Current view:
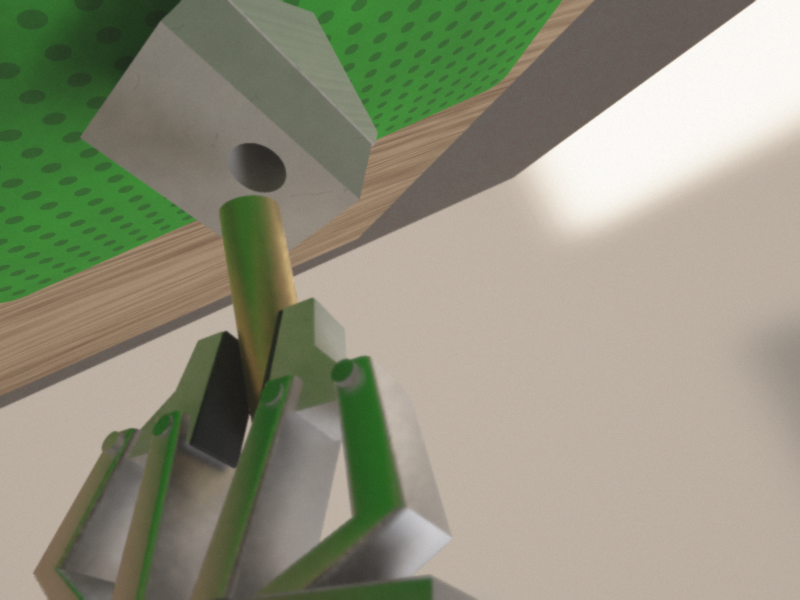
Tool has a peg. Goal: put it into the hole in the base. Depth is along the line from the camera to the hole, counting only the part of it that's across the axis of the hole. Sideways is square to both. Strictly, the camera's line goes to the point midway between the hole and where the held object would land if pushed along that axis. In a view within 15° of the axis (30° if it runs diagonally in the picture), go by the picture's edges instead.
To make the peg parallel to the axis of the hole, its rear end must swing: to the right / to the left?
left

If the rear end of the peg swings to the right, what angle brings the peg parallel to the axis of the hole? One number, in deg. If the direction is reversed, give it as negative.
-28

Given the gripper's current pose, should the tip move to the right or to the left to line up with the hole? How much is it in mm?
2.5 mm left

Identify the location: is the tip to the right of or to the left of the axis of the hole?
right

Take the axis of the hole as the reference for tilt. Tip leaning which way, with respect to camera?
Toward the camera.

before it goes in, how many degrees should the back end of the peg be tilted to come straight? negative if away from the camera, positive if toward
+12°

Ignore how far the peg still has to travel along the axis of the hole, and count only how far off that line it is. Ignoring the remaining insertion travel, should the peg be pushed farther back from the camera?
No.

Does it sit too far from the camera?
Yes.

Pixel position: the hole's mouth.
[257, 168]

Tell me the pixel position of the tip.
[249, 211]

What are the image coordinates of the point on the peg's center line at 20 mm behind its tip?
[262, 284]

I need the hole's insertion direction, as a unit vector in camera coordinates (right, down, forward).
[0.08, -0.75, 0.66]

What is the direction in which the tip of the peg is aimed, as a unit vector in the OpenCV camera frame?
[-0.24, -0.93, 0.29]

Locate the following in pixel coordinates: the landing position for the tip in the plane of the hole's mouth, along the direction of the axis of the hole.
[264, 177]

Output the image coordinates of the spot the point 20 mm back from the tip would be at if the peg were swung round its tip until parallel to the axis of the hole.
[224, 267]
